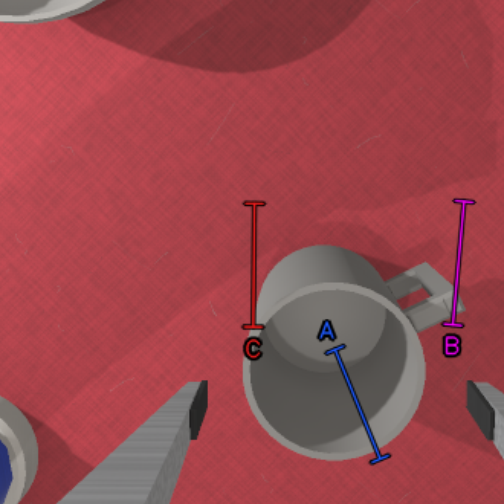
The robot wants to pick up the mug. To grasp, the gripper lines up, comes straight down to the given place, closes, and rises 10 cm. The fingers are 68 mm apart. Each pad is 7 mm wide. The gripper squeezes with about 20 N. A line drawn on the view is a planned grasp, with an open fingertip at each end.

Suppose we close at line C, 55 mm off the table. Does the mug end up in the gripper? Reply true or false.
false
